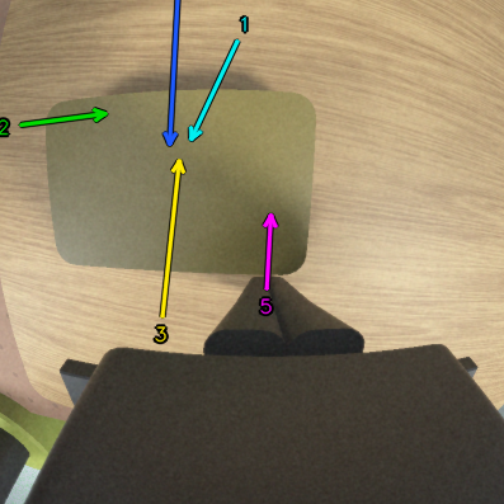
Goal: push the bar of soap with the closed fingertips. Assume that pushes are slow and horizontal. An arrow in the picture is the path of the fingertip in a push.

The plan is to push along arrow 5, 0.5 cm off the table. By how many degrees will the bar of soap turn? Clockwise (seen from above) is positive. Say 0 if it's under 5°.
-20
